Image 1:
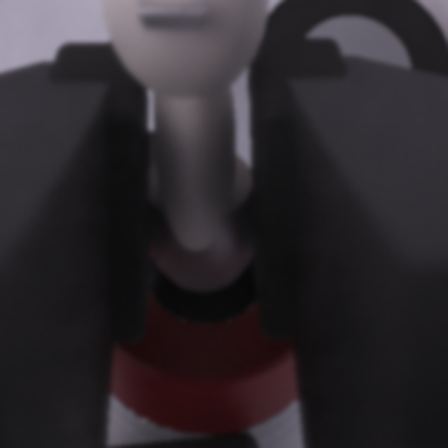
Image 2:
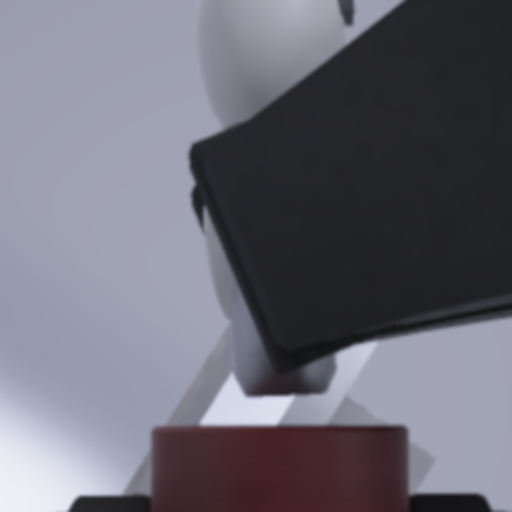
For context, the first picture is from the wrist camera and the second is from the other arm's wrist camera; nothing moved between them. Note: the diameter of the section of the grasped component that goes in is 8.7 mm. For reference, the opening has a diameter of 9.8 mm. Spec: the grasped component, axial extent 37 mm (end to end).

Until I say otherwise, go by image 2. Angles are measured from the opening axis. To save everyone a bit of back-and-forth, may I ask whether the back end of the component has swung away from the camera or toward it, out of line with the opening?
Toward
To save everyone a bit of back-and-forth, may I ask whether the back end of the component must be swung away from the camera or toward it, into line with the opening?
Away
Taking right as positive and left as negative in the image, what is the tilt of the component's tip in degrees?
2°
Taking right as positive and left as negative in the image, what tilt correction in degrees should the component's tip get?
-2°
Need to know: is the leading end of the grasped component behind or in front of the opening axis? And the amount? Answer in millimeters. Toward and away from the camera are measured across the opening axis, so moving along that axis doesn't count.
in front, 0.1 mm
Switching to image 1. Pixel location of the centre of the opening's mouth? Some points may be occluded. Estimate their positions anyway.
(206, 274)
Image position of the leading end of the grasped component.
(204, 260)
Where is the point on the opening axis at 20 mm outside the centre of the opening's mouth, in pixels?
(205, 108)
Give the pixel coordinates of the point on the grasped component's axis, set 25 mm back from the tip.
(187, 30)
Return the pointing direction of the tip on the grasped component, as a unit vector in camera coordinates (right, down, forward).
[0.05, 0.82, 0.57]
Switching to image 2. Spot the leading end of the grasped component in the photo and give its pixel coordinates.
(285, 395)
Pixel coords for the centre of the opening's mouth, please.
(279, 425)
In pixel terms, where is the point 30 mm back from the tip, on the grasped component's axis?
(269, 29)
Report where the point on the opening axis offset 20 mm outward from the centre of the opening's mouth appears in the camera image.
(279, 185)
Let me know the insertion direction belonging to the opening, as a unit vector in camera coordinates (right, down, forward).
[0.00, 1.00, -0.01]
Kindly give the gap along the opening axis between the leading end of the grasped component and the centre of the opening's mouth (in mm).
2.5 mm
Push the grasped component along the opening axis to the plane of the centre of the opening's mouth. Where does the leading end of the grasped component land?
(285, 425)
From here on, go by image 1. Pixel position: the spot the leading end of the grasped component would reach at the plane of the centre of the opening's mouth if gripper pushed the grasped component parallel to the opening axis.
(204, 278)
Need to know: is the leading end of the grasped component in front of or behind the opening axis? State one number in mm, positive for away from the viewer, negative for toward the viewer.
-0.5
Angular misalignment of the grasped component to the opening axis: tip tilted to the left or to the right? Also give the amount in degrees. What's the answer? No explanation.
right, 3 degrees
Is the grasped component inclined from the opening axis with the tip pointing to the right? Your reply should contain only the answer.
yes
